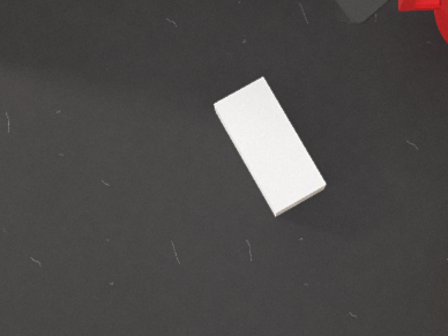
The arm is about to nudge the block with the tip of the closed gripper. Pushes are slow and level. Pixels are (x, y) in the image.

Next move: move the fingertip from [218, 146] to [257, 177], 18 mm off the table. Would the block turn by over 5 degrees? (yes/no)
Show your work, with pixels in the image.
In the image, it goes mostly right.
The center of mass is at [269, 147].
The push's line passes below the center of mass.
Pushing right, below the center of mass, turns it counterclockwise.
Answer: yes
